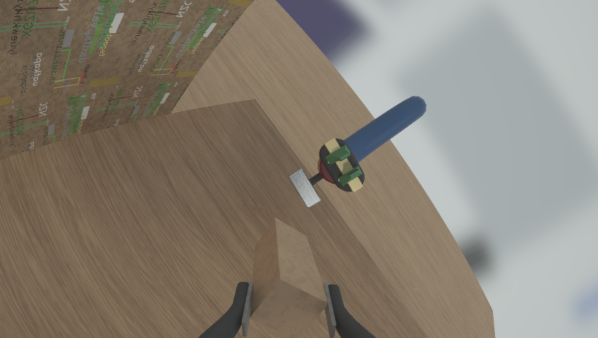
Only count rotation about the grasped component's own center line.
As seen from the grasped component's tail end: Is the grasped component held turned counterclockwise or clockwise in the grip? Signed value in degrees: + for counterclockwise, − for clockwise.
-32
